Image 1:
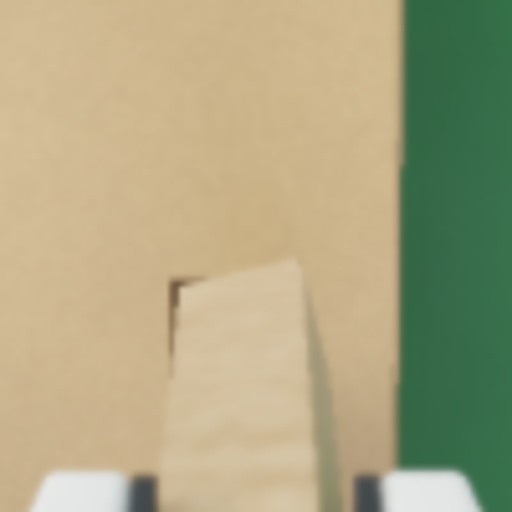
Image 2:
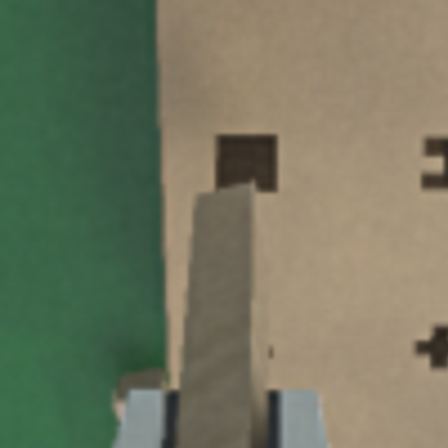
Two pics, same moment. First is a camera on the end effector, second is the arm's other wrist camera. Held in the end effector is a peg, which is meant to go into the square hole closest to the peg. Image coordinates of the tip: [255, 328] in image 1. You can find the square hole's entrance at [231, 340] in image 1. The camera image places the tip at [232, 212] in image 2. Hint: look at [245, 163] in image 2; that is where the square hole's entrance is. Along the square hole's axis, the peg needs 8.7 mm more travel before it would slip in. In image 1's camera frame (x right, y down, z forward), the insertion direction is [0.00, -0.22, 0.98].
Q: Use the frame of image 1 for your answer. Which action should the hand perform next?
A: Twist the peg 14.2° clockwise, as seen from its tail end. Move the peg 1.7 mm to the left and 3.5 mm further from the camera. Then guide it straight in.
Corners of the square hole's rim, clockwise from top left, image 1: [168, 280], [294, 280], [294, 401], [169, 401]
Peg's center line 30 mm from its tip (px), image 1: [255, 460]
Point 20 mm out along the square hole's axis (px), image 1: [229, 428]
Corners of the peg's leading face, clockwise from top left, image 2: [199, 195], [251, 183], [264, 229], [213, 240]
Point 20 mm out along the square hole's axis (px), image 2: [243, 228]
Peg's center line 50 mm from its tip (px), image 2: [223, 422]
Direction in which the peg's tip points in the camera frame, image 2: [0.00, -0.56, 0.83]
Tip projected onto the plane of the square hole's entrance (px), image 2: [233, 185]
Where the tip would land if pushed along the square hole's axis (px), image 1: [255, 294]
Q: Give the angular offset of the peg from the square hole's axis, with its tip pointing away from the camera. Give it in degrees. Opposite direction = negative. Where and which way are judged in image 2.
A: -1.4
